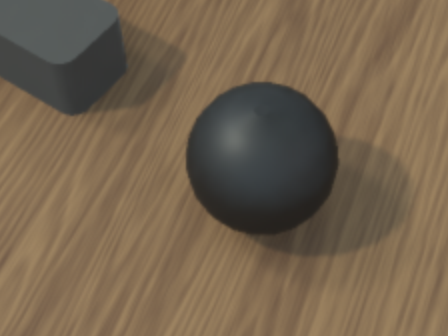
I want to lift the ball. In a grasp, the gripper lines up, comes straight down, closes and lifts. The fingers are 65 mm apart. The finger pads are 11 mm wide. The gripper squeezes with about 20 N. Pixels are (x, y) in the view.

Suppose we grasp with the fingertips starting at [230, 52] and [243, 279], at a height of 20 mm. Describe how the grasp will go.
It's held firmly, and lifts cleanly.
